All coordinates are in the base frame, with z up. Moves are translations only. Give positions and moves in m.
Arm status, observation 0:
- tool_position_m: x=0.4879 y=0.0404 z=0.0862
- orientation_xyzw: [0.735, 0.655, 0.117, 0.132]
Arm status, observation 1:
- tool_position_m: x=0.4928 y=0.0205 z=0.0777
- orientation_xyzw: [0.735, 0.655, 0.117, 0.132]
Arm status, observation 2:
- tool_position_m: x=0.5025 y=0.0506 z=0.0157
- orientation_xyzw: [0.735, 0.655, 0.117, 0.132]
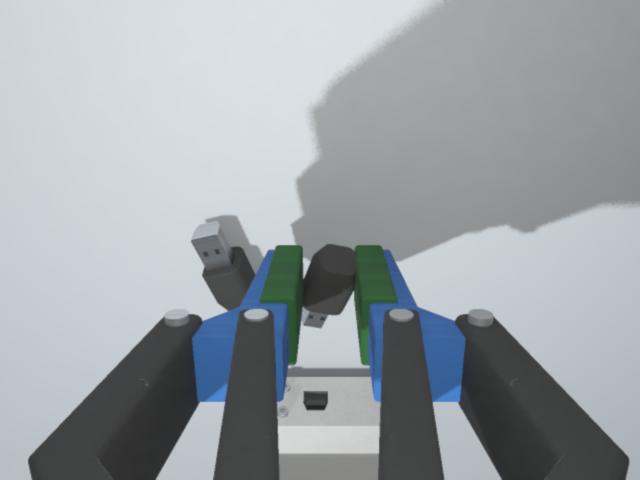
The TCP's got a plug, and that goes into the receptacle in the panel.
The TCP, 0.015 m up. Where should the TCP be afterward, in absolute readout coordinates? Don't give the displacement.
x=0.5025 y=0.0506 z=0.0307
